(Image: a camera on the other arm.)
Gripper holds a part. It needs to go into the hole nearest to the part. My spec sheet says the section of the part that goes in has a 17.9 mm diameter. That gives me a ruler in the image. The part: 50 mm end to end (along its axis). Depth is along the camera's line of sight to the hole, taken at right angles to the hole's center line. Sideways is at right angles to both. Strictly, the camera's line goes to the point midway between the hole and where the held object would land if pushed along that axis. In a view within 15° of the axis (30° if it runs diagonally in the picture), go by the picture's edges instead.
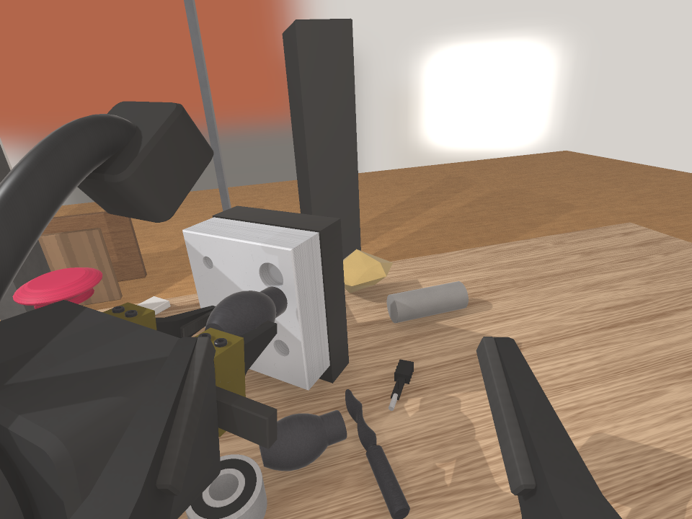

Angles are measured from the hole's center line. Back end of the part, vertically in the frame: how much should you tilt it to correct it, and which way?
4°, down
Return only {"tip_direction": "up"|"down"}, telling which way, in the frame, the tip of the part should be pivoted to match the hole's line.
{"tip_direction": "up"}
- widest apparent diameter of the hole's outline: 30 px
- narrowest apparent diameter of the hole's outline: 21 px
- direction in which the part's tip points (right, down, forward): [0.42, -0.26, 0.87]
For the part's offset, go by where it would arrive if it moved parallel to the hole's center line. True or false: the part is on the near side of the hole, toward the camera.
True
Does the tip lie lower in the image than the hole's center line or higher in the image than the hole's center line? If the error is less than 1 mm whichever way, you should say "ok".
lower
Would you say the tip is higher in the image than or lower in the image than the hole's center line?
lower
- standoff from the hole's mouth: 9.7 mm
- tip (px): (275, 300)
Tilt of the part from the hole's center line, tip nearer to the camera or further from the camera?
further
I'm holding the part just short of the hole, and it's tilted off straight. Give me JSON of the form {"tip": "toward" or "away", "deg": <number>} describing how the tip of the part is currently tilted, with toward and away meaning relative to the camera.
{"tip": "away", "deg": 8}
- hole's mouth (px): (271, 276)
